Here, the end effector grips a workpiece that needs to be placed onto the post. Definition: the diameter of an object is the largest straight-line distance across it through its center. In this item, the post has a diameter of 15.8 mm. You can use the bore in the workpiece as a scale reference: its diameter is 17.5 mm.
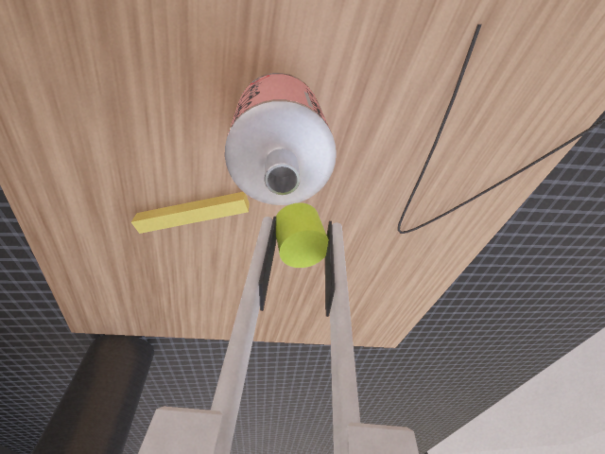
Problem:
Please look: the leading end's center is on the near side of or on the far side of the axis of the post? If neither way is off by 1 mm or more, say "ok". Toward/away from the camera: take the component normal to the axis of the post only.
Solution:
far side

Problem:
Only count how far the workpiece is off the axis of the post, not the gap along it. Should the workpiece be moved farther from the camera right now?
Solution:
No

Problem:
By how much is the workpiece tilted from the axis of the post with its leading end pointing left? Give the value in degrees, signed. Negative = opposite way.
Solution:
6

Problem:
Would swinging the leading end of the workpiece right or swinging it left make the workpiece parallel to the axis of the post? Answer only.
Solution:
right
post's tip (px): (282, 180)
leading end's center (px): (296, 221)
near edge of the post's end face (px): (280, 163)
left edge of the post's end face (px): (264, 181)
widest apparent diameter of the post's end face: 36 px
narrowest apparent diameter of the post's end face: 32 px
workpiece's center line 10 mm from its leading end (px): (300, 234)
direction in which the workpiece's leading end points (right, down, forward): [-0.19, -0.63, 0.76]
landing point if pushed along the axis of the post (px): (296, 218)
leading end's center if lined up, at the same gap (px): (282, 182)
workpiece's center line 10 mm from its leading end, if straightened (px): (298, 235)
